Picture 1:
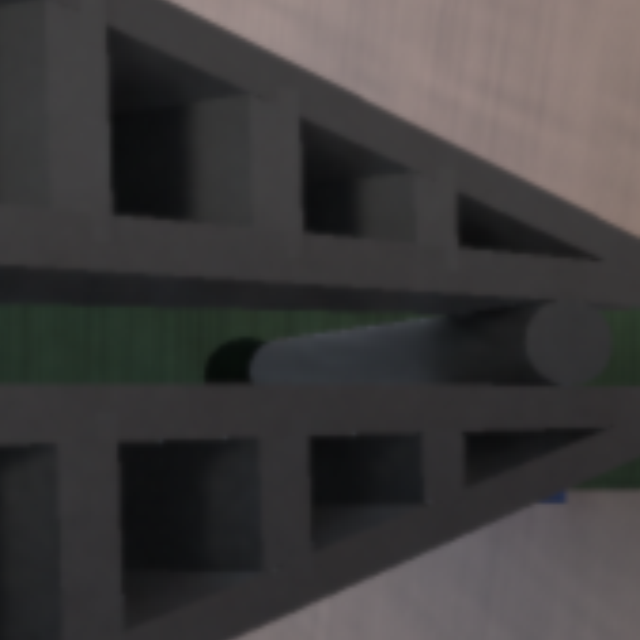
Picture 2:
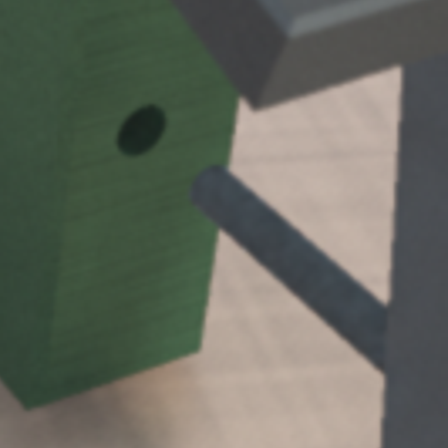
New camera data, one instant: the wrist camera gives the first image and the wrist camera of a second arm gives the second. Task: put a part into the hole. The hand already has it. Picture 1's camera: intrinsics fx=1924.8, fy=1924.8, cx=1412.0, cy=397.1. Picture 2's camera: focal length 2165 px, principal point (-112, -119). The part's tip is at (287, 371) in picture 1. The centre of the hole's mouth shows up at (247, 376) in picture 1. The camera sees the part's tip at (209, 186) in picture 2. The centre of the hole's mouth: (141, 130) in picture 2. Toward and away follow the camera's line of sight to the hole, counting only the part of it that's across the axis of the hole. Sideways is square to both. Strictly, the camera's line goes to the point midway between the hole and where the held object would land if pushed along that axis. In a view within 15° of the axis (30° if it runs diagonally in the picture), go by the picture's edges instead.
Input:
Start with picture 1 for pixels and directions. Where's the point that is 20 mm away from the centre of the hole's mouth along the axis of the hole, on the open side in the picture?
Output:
(347, 366)
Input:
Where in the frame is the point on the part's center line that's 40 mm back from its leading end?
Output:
(525, 346)
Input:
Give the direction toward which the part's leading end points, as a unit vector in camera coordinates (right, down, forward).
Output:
[-0.72, 0.02, 0.69]
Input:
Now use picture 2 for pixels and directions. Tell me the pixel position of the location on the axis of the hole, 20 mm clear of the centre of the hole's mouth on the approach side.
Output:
(274, 251)
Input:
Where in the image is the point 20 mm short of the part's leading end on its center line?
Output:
(354, 313)
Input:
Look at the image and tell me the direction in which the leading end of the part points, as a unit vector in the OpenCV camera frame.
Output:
[-0.48, -0.42, 0.77]
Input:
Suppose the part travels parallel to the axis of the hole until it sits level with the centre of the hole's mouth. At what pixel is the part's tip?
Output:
(142, 125)
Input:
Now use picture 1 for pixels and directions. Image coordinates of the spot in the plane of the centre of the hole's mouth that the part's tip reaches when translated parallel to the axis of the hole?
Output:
(237, 376)
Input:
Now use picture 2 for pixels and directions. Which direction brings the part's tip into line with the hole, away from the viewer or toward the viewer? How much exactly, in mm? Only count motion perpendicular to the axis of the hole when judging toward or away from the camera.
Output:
Away, 0.5 mm
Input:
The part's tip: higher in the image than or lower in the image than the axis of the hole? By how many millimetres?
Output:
Higher, 0.4 mm
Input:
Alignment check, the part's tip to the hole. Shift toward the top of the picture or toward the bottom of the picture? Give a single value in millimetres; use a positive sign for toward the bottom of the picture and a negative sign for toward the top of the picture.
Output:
+0.4
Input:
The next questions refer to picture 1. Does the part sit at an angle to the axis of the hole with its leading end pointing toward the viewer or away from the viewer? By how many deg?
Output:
Away, 1 deg
